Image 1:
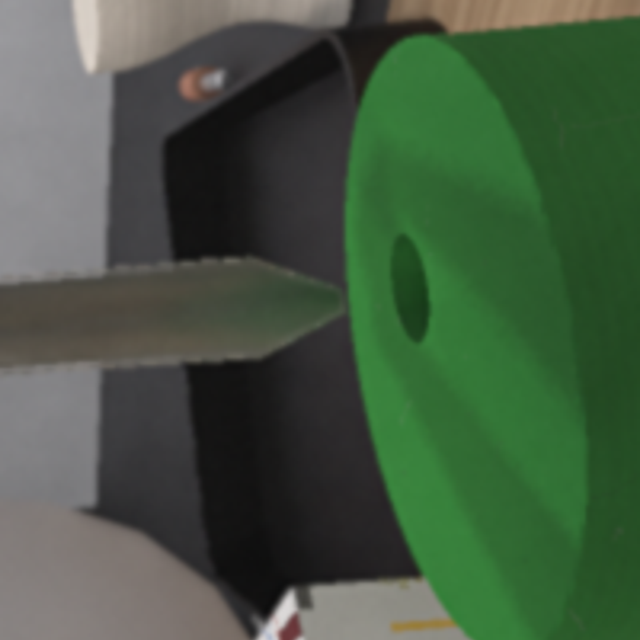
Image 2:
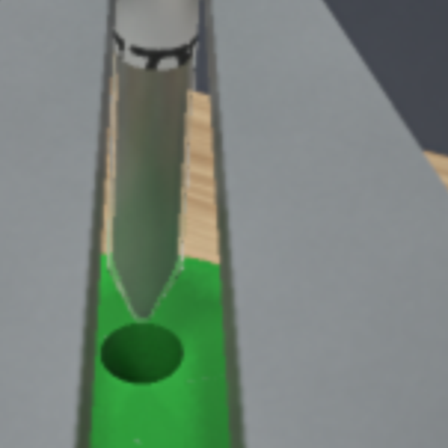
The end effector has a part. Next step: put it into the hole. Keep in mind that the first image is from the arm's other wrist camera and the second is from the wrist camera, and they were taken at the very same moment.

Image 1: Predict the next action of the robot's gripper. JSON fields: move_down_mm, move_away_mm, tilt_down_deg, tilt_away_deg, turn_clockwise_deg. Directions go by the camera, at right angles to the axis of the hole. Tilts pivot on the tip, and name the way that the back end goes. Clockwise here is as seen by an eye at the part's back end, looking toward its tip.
{"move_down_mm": -0.8, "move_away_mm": 1.7, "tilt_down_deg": 1, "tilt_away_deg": 4, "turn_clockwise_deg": 0}
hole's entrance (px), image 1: [409, 288]
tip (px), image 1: [341, 300]
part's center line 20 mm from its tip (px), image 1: [182, 312]
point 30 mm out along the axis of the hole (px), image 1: [169, 309]
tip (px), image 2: [142, 315]
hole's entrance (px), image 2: [141, 352]
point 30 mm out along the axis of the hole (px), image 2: [141, 197]
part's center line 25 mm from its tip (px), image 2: [148, 188]
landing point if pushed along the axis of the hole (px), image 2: [142, 361]
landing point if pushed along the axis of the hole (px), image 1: [415, 294]
